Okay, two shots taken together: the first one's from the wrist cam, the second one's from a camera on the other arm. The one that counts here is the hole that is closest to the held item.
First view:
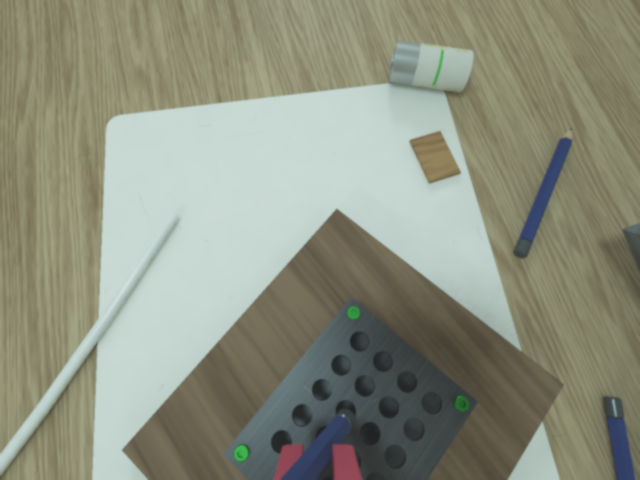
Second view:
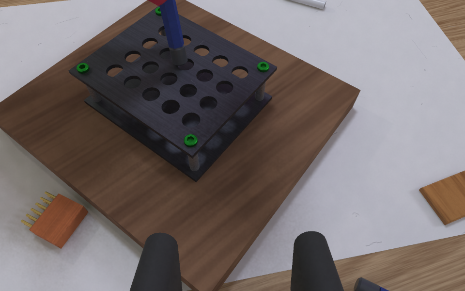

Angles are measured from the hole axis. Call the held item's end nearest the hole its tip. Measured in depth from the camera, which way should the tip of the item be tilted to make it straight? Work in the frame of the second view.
Away from the camera
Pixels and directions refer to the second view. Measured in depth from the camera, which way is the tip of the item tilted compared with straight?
Toward the camera
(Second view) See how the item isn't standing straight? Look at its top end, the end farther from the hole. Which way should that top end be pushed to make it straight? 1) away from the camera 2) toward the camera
2
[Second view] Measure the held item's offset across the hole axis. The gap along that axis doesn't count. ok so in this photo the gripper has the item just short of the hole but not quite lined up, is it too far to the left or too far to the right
too far to the left
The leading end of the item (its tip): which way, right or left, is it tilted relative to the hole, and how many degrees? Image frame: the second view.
Right, 4°
